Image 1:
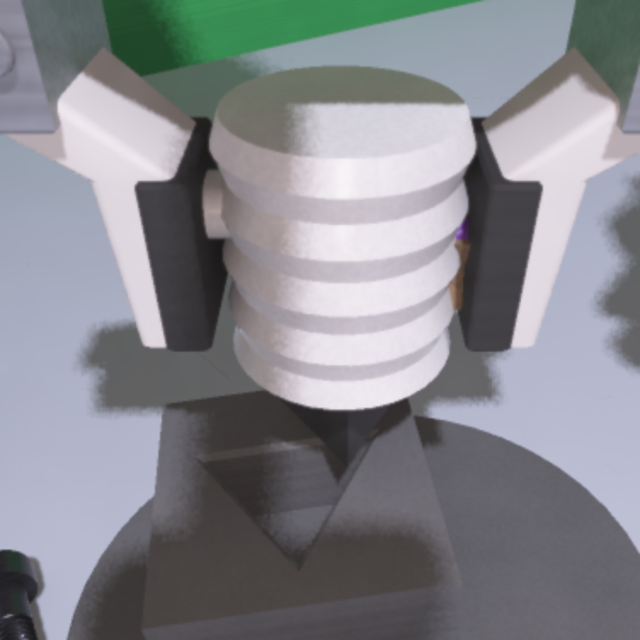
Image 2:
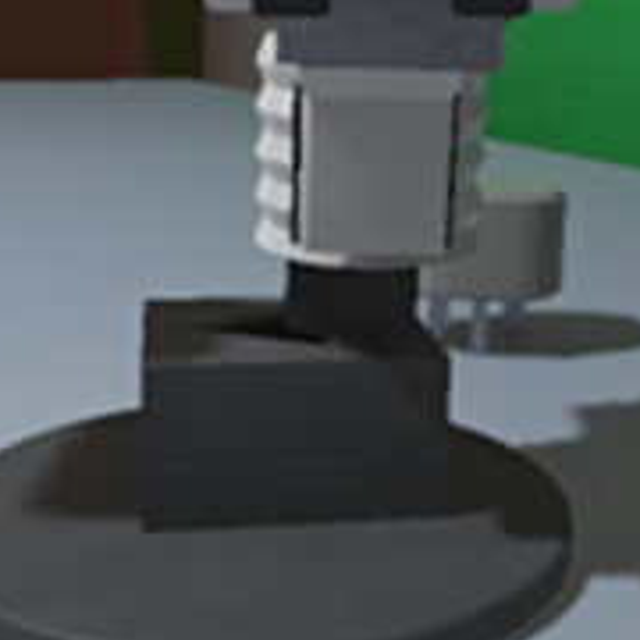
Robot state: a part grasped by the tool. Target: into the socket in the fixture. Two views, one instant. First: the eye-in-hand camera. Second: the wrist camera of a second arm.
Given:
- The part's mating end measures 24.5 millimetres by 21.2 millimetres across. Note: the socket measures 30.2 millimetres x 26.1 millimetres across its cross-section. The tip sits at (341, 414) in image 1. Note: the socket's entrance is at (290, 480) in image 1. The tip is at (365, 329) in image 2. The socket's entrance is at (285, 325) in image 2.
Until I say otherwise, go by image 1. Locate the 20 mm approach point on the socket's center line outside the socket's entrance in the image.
(271, 384)

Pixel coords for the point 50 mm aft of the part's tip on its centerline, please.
(342, 111)

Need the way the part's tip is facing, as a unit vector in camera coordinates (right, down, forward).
[0.00, 0.71, 0.71]

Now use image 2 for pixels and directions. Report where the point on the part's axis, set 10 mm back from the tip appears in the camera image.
(367, 274)

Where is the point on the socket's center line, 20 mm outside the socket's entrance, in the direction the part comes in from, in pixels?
(286, 216)

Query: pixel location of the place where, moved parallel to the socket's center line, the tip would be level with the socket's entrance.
(365, 338)

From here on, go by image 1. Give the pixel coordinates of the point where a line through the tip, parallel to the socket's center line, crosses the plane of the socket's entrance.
(342, 421)

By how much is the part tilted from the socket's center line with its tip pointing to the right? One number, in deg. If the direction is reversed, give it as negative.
-5

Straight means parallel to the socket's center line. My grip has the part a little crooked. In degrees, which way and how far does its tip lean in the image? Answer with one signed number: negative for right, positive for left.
5°

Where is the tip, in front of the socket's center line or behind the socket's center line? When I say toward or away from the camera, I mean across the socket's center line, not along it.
Behind

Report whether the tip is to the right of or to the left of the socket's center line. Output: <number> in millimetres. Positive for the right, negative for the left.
10.3

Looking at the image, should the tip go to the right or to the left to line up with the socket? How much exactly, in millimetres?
Left, 10.3 mm

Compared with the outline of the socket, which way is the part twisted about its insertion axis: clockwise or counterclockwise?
It's twisted clockwise.

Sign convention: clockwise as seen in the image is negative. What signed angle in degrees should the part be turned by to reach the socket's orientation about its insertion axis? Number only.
2
